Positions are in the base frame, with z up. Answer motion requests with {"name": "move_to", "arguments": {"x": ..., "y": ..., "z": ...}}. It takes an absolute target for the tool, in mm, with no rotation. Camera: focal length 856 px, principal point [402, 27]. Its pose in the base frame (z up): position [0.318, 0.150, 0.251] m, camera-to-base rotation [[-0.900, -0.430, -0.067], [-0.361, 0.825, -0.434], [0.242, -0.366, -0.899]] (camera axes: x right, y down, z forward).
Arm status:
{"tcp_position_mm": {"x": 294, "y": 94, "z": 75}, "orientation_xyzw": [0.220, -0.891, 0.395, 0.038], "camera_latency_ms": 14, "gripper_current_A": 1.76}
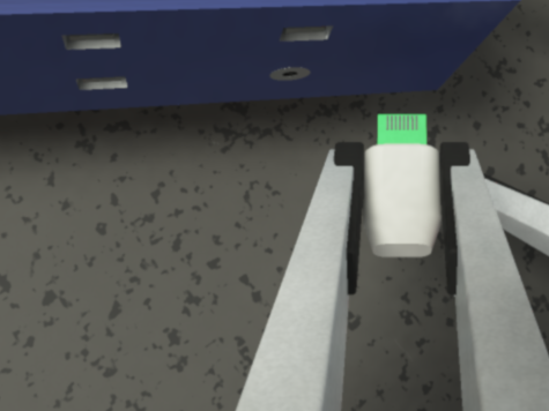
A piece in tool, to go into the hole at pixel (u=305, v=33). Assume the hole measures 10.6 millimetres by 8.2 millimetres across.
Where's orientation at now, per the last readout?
[0.220, -0.891, 0.395, 0.038]
